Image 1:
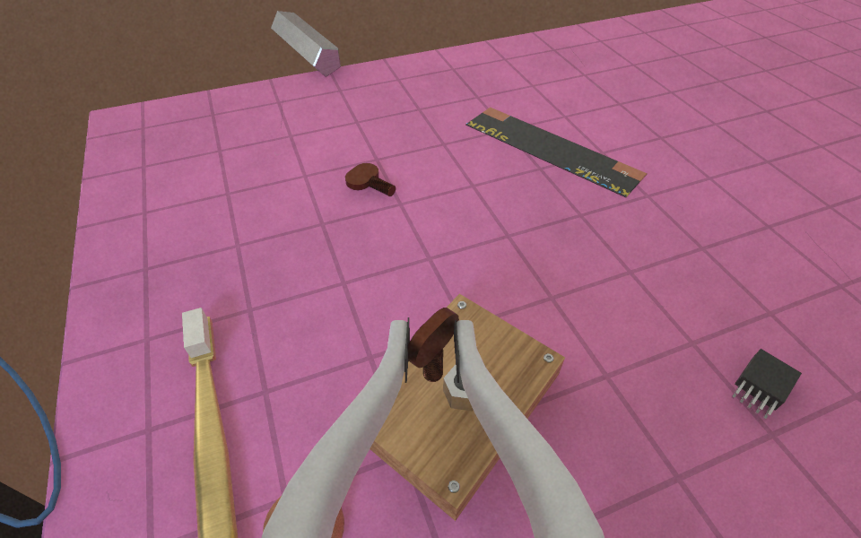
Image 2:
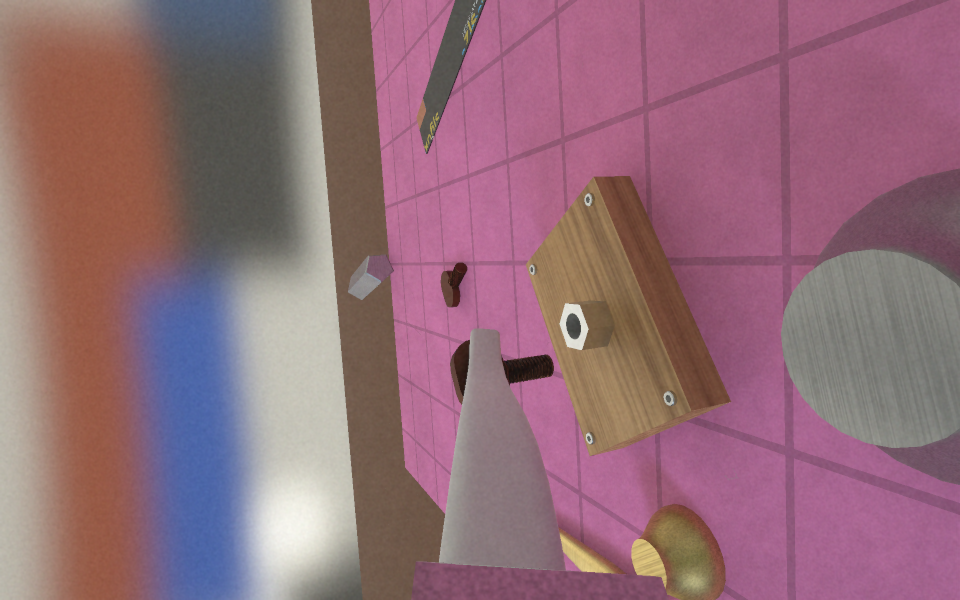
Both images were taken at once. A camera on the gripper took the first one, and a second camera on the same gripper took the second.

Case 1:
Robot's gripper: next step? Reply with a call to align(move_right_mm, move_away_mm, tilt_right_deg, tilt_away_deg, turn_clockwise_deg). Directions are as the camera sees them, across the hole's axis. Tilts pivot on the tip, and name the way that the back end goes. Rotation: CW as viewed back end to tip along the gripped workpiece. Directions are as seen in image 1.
align(12.9, 2.6, 0, -1, 0)
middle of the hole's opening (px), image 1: (464, 380)
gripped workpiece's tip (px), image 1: (432, 373)
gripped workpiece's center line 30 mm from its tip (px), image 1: (432, 329)
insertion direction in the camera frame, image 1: [0.00, 0.66, 0.75]
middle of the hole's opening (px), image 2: (573, 326)
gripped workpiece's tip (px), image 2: (548, 365)
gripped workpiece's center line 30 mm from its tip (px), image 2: (466, 378)
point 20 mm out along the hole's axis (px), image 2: (520, 333)
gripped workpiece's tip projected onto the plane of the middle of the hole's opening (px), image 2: (569, 362)
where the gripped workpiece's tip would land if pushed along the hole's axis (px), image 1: (432, 384)
